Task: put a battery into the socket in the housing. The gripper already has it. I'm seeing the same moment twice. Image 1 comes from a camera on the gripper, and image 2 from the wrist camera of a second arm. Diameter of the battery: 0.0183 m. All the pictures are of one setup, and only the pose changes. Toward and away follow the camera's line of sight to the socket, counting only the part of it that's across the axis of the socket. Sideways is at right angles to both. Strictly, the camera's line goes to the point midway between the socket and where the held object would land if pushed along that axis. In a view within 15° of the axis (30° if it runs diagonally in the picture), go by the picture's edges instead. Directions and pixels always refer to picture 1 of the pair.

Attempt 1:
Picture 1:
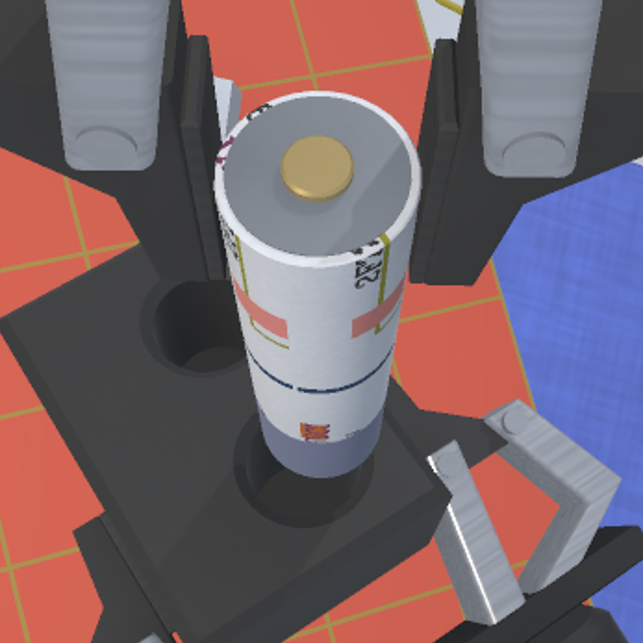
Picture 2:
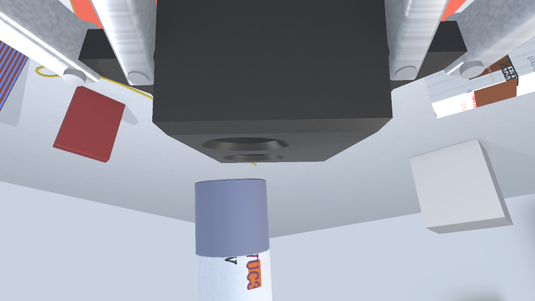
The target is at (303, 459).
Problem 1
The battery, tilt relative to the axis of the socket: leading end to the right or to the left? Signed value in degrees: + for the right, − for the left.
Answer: 1.1

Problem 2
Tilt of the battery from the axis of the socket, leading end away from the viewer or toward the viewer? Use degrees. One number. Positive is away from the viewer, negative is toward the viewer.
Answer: 2.3

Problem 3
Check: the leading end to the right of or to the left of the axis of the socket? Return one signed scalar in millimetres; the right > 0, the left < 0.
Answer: 2.7
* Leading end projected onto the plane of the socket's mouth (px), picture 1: (320, 442)
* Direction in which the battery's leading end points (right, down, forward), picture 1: [0.02, 0.36, 0.93]
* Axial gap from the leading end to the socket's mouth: 9.2 mm

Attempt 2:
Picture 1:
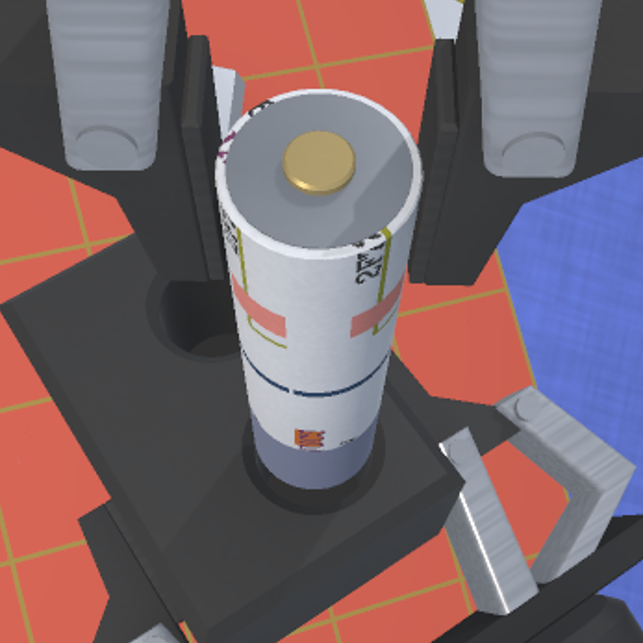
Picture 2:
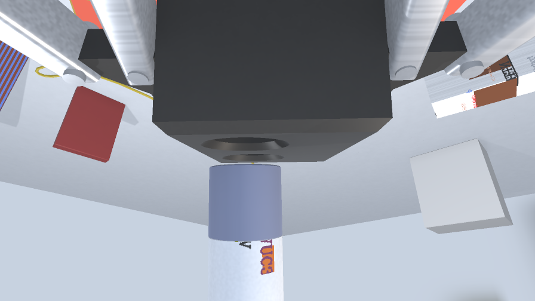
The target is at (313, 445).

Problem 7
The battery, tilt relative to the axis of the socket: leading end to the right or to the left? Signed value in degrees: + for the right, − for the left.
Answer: 0.0

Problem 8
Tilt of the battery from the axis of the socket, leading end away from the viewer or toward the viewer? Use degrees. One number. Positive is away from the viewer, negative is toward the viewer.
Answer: 0.0

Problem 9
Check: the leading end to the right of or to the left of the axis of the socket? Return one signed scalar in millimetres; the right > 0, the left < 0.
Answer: 0.0
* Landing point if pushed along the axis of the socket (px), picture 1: (313, 445)
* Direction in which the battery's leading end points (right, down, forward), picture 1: [0.01, 0.39, 0.92]
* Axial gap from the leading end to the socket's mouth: 5.5 mm

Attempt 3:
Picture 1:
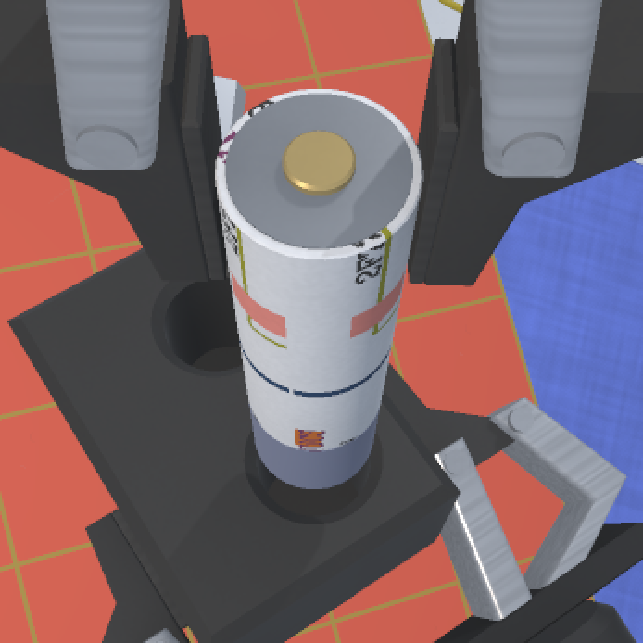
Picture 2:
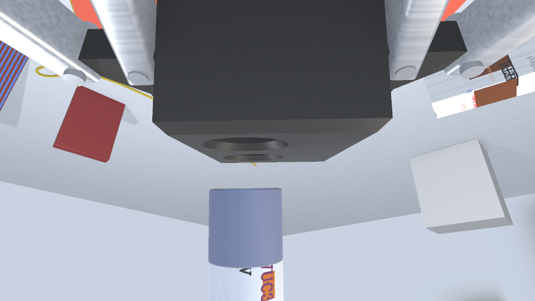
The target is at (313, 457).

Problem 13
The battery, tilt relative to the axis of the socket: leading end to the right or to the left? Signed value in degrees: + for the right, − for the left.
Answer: 0.0

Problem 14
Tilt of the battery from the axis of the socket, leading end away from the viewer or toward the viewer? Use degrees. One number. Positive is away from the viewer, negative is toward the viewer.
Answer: 0.0

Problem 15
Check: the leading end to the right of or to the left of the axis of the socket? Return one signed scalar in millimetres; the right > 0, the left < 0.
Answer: 0.0
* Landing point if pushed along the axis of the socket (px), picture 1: (313, 457)
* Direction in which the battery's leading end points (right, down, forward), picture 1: [0.01, 0.39, 0.92]
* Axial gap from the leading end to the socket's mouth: 11.1 mm

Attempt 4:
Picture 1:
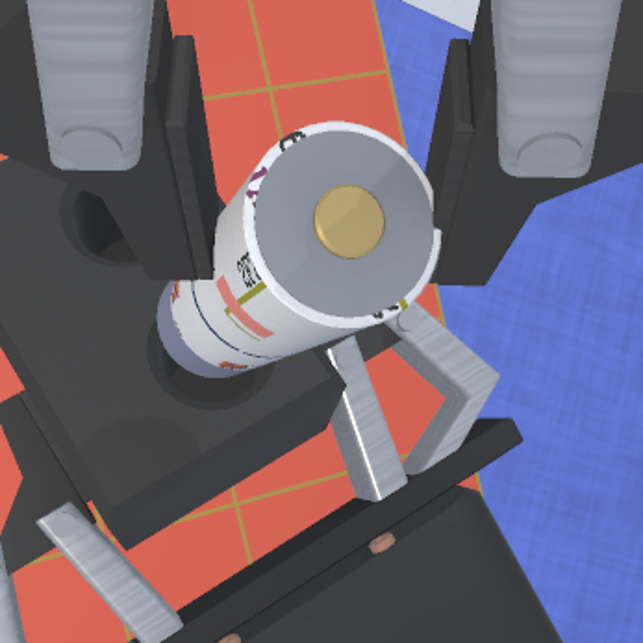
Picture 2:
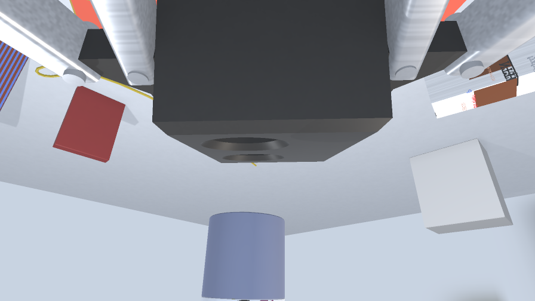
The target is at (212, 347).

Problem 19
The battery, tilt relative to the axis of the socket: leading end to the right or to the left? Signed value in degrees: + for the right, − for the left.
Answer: -10.0

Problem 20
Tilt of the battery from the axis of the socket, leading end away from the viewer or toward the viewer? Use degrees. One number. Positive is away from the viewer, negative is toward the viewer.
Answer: 13.4

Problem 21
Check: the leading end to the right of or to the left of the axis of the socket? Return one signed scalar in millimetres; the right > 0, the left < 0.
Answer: 0.5
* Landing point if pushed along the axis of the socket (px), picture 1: (215, 357)
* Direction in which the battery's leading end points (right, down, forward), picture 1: [-0.27, 0.05, 0.96]
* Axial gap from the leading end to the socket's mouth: 18.6 mm

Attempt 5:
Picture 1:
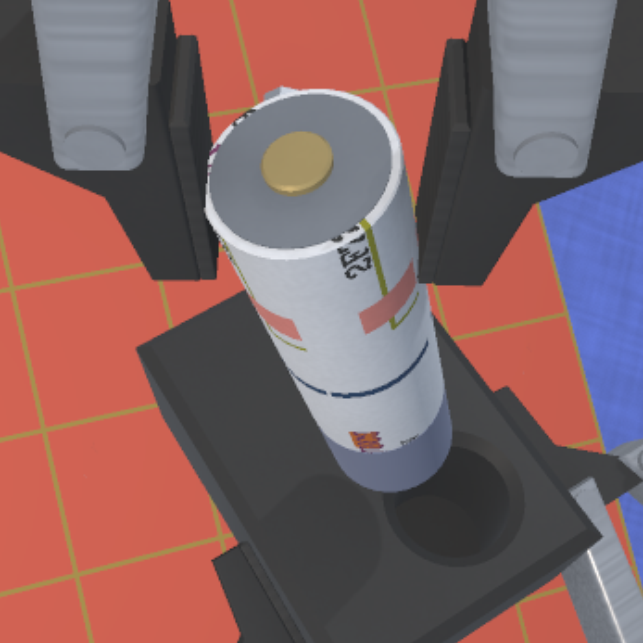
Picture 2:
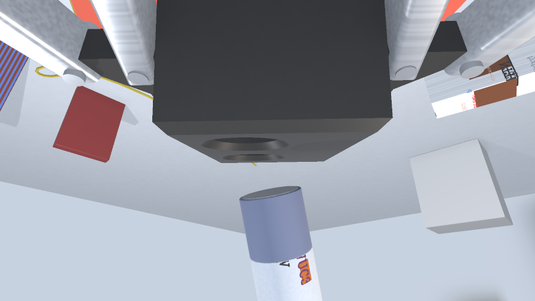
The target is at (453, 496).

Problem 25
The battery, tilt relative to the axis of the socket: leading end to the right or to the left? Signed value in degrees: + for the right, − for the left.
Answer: 11.4

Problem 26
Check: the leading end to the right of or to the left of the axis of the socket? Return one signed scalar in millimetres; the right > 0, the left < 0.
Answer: -12.3
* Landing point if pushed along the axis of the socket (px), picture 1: (385, 461)
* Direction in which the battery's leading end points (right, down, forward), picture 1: [0.21, 0.40, 0.89]
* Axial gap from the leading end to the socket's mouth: 12.2 mm
